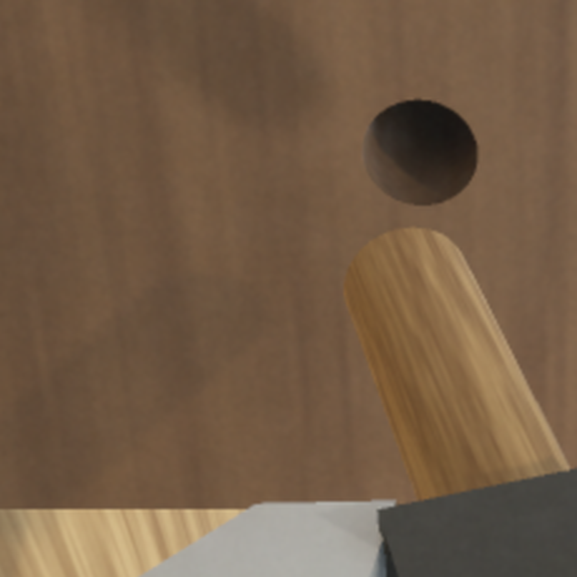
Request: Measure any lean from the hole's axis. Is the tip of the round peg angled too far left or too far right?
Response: Too far left

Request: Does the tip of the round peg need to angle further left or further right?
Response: Further right

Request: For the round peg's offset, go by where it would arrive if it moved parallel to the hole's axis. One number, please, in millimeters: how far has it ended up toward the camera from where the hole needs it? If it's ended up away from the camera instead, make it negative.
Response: -2.8 mm

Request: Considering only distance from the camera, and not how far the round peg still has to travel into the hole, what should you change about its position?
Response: Move it closer to the camera

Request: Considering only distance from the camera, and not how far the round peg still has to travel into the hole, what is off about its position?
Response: It is too far from the camera
